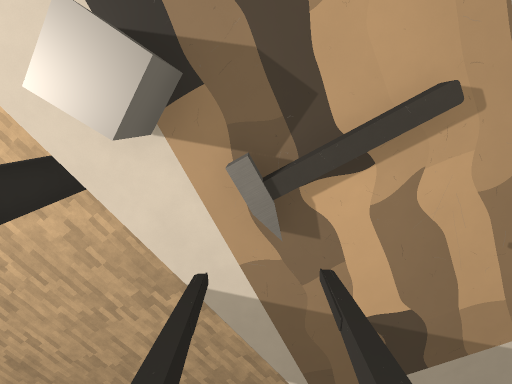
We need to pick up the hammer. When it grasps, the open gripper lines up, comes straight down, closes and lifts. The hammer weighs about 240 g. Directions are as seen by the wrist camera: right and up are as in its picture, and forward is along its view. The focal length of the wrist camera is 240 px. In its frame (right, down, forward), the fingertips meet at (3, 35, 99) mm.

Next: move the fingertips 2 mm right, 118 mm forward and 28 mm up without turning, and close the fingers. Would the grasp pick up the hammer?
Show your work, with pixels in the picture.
Open fingertips: (236, 200) and (287, 198)
Their height above the table: 5 mm
Way in: clear.
The fingers overlap it by 15 mm from their tips.
Width at the pads: 23 mm
Once gripped, the pads press on it about 15° from head-on.
Weight: about 240 g
Center of mass: (267, 186), 14 mm horizontally from the middle of where it's gripped
The pads can hold that.
Answer: Yes.

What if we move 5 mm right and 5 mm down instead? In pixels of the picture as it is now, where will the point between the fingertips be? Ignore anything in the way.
(274, 287)

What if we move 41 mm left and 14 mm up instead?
(163, 242)

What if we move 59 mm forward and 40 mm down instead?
(260, 305)

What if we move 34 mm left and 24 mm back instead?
(157, 302)
